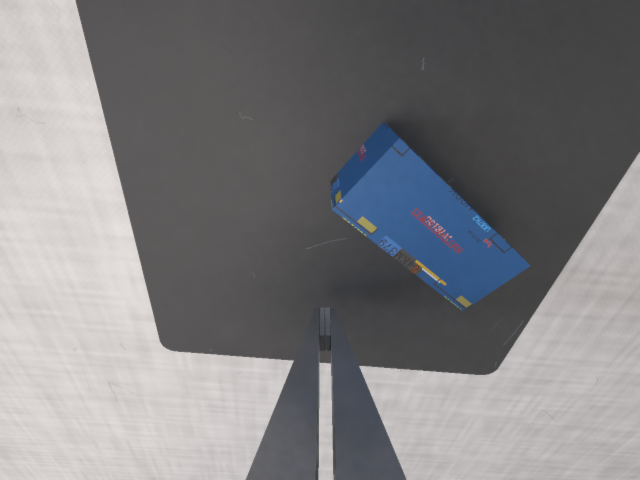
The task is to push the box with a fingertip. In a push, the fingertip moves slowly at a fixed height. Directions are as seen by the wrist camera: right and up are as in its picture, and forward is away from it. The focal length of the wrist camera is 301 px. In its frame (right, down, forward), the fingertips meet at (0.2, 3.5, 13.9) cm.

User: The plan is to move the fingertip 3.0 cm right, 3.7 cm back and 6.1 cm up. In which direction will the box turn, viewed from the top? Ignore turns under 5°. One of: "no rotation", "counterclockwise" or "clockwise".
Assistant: clockwise

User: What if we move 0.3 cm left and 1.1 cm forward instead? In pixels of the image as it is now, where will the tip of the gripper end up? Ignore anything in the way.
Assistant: (318, 310)

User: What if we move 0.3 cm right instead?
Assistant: (331, 315)

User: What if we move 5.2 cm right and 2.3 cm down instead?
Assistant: (437, 364)

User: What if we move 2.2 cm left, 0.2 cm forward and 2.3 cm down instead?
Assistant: (277, 362)
